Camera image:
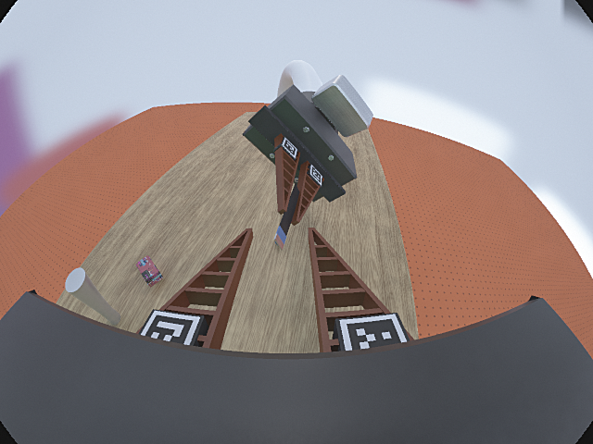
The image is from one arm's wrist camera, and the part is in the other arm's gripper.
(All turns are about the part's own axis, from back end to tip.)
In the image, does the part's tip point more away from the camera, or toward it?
Toward
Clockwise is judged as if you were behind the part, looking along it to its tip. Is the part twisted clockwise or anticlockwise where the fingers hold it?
Anticlockwise
